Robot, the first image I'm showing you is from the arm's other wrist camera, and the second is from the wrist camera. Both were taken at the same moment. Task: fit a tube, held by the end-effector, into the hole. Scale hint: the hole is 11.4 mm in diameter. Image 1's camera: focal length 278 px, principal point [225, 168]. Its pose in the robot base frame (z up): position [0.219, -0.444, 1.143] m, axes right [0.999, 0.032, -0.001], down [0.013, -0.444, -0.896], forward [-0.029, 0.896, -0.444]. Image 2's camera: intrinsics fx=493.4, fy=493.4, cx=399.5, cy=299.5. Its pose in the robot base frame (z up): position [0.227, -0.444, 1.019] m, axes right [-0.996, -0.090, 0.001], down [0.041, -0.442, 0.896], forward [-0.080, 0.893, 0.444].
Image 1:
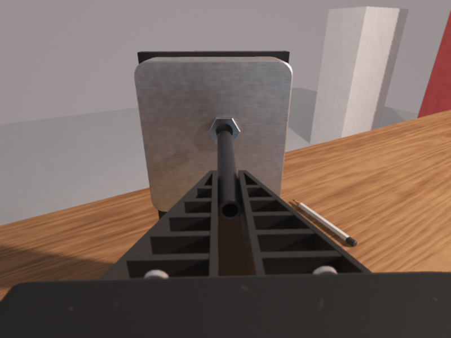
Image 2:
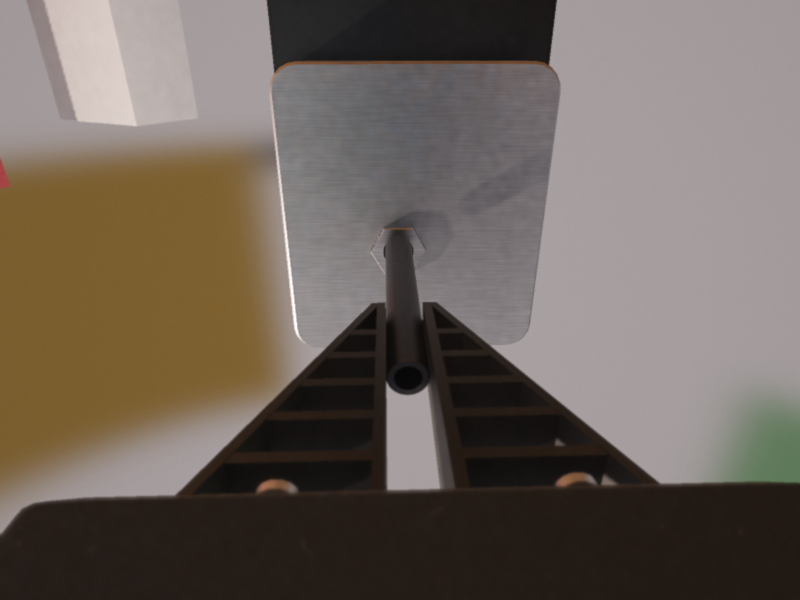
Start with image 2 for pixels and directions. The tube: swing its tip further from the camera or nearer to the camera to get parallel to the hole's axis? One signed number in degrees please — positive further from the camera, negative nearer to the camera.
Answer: 0.0
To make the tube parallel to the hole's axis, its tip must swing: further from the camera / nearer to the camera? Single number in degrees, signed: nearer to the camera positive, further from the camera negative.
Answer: 0.0
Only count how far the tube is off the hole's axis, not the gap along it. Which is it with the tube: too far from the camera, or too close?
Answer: Too close to the camera, 2.8 mm.
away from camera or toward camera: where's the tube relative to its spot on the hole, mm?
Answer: toward camera, 2.8 mm
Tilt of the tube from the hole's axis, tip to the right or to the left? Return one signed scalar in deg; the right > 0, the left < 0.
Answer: 0.0
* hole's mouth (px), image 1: [224, 132]
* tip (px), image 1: [224, 137]
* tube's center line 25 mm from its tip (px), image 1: [225, 153]
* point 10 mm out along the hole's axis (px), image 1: [224, 137]
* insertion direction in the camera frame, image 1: [-0.03, -0.44, 0.90]
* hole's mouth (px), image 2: [398, 251]
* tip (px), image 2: [398, 247]
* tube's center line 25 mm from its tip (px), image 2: [400, 275]
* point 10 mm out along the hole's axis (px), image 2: [399, 262]
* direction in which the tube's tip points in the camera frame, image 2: [-0.03, -0.44, 0.90]
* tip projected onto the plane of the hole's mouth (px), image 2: [398, 244]
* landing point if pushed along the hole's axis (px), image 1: [224, 136]
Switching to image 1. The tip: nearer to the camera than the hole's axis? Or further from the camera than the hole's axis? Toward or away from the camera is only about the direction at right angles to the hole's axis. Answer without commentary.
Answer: further
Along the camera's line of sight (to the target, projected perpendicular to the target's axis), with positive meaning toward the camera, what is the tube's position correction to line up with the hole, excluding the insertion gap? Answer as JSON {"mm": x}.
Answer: {"mm": 2.8}
